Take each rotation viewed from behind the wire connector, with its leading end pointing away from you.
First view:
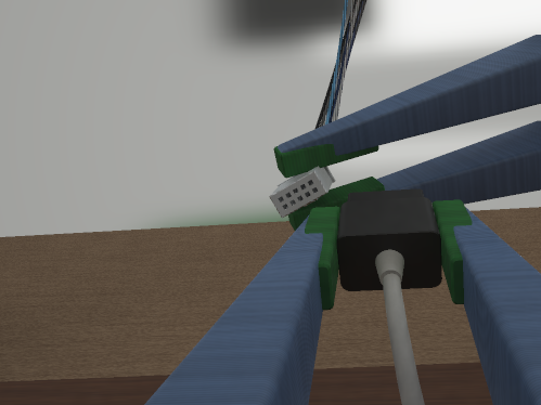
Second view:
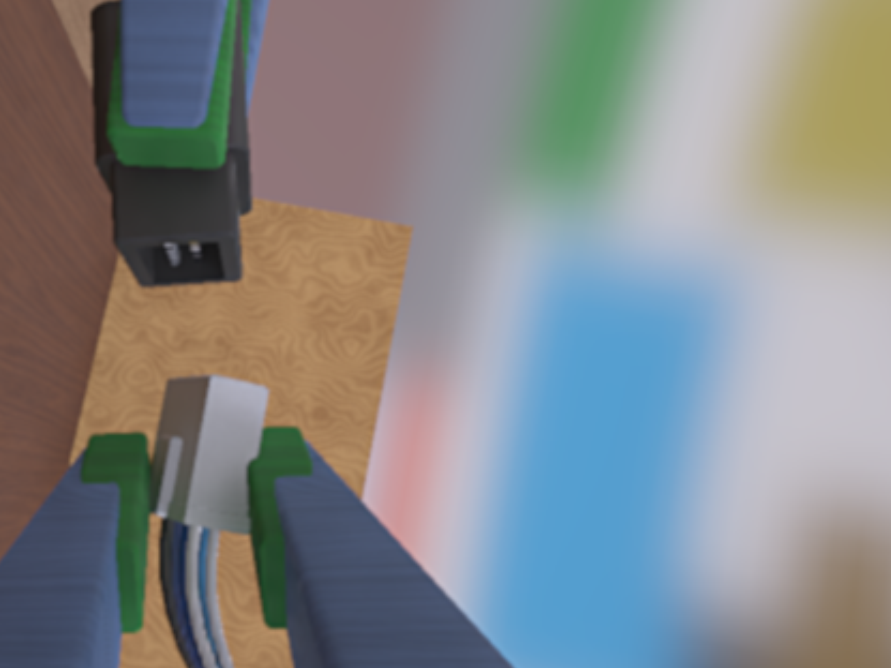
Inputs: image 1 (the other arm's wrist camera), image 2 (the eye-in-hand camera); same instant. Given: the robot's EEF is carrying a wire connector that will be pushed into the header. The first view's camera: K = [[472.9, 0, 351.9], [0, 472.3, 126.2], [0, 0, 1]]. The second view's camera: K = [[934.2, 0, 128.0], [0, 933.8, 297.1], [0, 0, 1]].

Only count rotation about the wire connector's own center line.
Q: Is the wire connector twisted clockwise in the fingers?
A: yes
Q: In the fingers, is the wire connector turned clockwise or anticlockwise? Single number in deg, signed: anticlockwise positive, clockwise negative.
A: -22
